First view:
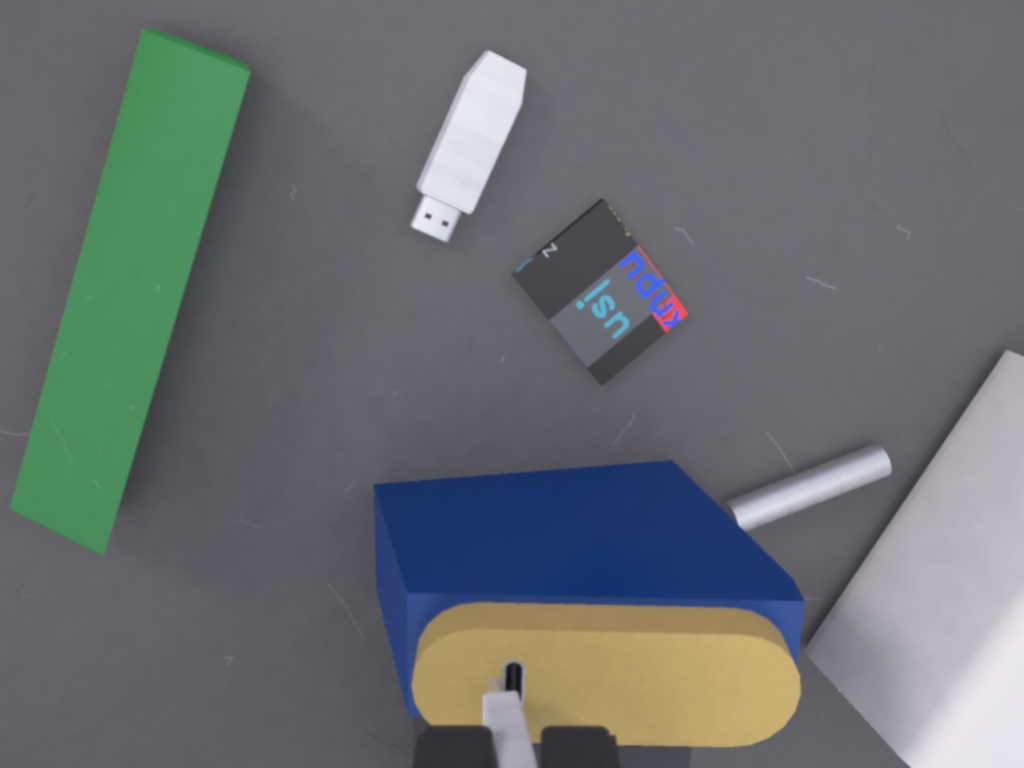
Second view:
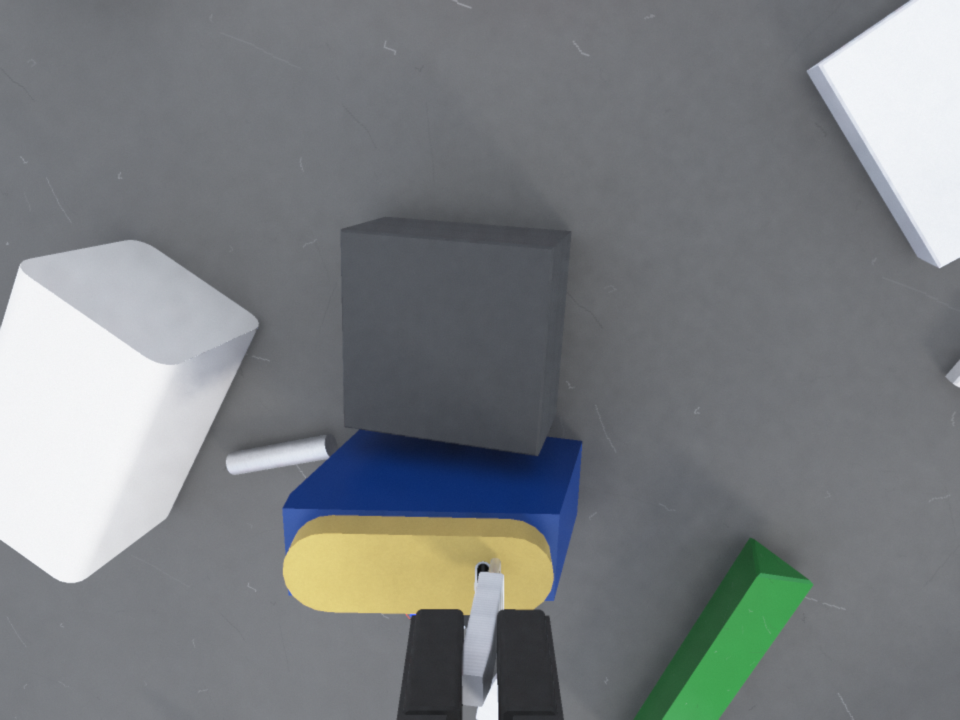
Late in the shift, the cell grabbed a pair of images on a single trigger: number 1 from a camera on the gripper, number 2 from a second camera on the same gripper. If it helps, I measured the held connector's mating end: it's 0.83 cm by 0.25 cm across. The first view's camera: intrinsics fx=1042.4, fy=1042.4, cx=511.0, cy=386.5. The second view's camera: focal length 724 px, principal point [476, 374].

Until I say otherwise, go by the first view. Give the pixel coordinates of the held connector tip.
[495, 699]
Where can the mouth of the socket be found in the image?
[513, 684]
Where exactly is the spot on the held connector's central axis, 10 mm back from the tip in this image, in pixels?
[502, 732]
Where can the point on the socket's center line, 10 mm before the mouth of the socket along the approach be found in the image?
[513, 721]
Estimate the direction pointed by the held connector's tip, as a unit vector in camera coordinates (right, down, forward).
[-0.14, -0.23, 0.96]
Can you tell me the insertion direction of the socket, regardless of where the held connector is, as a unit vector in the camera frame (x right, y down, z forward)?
[0.01, -0.32, 0.95]
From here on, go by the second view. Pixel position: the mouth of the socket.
[482, 578]
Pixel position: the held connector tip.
[495, 571]
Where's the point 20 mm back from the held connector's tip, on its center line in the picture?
[484, 631]
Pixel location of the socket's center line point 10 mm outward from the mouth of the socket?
[482, 604]
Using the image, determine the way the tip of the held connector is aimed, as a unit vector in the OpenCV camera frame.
[0.15, -0.39, 0.91]
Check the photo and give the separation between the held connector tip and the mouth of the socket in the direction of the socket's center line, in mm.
1
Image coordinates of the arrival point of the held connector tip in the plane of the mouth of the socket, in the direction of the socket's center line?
[495, 570]
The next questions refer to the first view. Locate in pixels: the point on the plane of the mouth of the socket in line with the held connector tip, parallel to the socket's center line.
[495, 697]
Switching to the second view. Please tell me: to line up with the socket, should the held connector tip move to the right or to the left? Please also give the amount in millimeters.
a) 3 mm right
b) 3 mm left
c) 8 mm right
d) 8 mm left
b
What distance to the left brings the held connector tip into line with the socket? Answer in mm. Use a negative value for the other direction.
+3
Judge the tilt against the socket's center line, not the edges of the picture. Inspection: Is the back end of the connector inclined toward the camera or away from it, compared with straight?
The back end is inclined 4.7° away from the camera.
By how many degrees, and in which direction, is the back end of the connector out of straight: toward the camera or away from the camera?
4.7°, away from the camera
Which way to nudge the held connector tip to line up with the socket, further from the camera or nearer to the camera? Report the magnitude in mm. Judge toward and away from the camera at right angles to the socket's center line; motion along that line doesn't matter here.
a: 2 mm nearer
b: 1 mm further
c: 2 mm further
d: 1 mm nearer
c
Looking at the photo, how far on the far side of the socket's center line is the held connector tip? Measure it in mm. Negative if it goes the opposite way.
-2
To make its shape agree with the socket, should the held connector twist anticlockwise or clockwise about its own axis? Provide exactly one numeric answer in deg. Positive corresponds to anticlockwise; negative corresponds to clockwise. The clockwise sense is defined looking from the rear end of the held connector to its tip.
-1.2
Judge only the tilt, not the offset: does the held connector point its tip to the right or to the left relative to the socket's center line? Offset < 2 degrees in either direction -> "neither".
right
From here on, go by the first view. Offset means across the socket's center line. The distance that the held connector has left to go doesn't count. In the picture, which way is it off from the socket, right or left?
left
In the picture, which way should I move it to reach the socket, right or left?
right
